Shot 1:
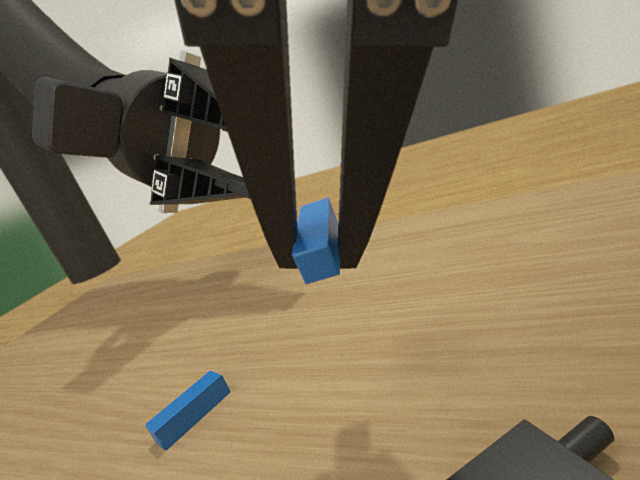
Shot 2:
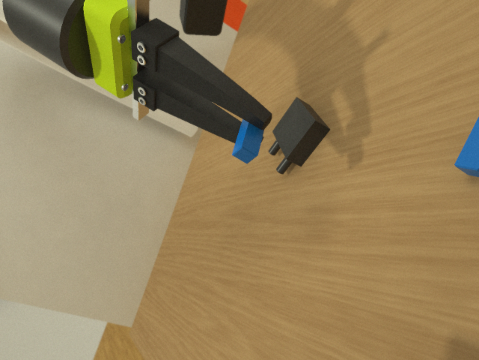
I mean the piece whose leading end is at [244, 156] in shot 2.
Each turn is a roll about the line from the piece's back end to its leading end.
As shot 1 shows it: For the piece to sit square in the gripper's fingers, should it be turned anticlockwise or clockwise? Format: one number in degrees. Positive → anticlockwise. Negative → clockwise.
-20.1
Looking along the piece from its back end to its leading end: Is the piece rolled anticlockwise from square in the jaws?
Yes
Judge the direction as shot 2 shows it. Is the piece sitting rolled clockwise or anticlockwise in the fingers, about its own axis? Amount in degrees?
20.1 deg clockwise
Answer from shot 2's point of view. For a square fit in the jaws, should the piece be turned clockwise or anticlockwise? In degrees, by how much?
20.1 deg anticlockwise
